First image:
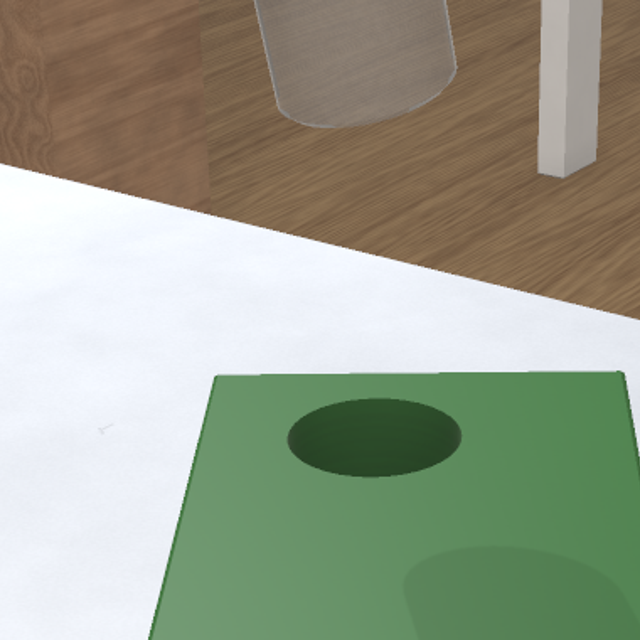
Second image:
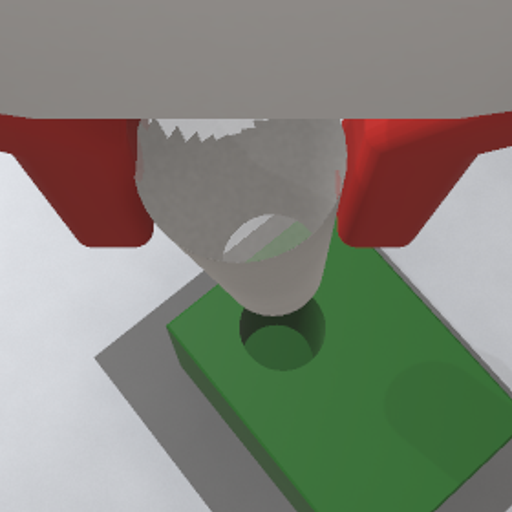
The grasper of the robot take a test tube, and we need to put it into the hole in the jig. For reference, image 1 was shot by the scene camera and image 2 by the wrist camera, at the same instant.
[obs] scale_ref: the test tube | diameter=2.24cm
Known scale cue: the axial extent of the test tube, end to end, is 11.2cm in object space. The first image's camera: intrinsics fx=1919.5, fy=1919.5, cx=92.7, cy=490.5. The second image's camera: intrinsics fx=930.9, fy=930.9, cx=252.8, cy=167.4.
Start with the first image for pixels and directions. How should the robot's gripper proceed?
Tilt the test tube's tail end 9° to the right and 5° further from the camera, pivoting on its lower end. Move the test tube 5.7 mm nearer to the camera. Then guide it straight in.
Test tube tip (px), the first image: (367, 91)
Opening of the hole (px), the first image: (374, 436)
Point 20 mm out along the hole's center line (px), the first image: (371, 296)
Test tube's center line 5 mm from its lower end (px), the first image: (360, 54)
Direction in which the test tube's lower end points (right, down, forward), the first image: [0.25, 0.82, 0.52]
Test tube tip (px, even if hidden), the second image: (272, 265)
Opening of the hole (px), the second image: (282, 327)
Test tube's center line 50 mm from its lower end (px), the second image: (263, 234)
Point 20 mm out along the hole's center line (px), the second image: (285, 309)
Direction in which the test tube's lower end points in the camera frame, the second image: [0.05, 0.20, 0.98]
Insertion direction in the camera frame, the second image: [-0.01, 0.37, 0.93]
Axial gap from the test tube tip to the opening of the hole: 45.0 mm
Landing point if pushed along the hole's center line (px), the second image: (268, 311)
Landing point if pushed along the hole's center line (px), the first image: (374, 417)

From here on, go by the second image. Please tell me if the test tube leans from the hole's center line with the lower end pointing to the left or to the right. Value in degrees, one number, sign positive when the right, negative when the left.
3

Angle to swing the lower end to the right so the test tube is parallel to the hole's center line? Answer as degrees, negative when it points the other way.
-3
